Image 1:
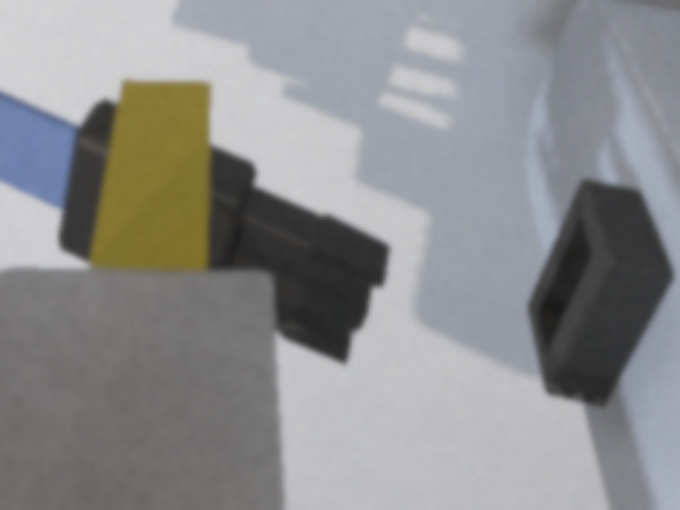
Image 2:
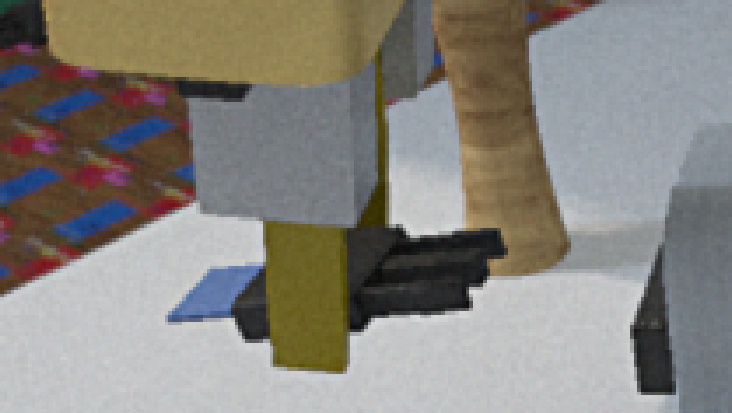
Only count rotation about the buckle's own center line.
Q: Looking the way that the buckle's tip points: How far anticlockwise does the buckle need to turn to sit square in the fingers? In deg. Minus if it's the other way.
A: -1.3
